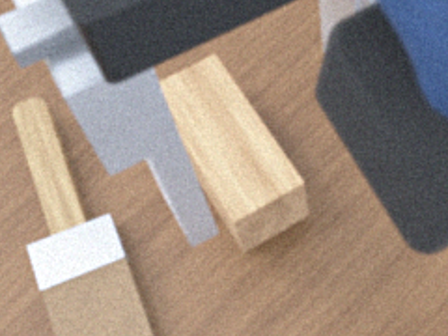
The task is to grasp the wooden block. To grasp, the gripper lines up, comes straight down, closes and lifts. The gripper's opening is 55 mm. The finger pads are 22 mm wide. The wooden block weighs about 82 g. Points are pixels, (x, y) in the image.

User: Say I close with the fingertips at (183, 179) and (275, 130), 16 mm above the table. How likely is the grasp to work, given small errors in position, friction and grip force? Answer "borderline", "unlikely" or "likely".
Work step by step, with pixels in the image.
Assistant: Way in: clear.
The fingers overlap it by 22 mm from their tips.
Width at the pads: 39 mm
Once gripped, the pads press on it head-on.
Weight: about 82 g
Center of mass: (229, 152), 1 mm horizontally from the middle of where it's gripped
The pads can hold that.
Answer: likely
